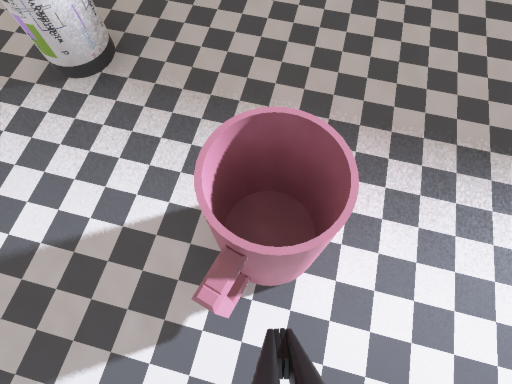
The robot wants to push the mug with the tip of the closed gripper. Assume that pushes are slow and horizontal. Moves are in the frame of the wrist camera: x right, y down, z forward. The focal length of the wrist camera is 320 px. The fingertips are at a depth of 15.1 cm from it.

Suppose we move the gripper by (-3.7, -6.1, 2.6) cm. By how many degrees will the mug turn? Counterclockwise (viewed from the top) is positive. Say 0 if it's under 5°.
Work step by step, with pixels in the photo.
The push goes from (279, 336) to (208, 204).
In the photo, it goes mostly up.
The center of mass is at (266, 223). Projected to the push's height, it's at (267, 210).
The push's line passes left of the center of mass.
Pushing up, left of the center of mass, turns it clockwise.
Answer: -39
